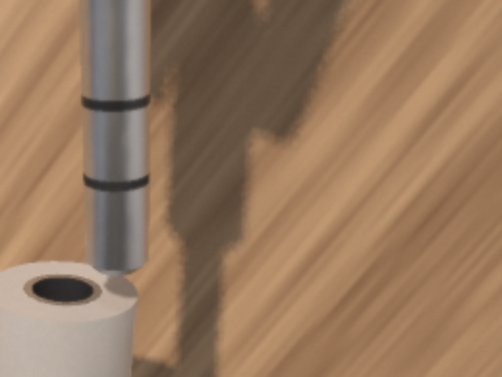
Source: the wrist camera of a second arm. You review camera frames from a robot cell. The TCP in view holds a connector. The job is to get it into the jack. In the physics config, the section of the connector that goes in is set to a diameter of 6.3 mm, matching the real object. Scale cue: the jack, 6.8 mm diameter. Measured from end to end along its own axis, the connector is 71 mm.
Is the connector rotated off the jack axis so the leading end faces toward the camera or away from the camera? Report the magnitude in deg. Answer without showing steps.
Away, 1 deg
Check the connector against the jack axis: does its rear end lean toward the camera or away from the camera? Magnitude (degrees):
Toward, 1 deg
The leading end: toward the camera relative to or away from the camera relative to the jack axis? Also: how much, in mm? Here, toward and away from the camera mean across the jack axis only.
Toward, 4.9 mm
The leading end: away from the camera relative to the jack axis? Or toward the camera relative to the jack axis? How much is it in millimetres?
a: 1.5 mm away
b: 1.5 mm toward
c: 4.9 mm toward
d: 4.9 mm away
c
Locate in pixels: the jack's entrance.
(62, 289)
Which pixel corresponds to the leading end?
(117, 267)
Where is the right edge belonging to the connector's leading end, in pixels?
(139, 266)
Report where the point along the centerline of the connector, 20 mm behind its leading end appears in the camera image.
(115, 64)
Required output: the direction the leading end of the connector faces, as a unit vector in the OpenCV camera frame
[0.03, 0.88, 0.47]
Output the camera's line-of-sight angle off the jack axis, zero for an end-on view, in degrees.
67 deg
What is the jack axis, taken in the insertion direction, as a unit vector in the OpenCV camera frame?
[-0.05, 0.89, 0.46]
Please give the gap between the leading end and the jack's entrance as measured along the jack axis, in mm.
5.0 mm
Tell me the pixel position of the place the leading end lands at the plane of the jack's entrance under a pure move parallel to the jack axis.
(114, 311)
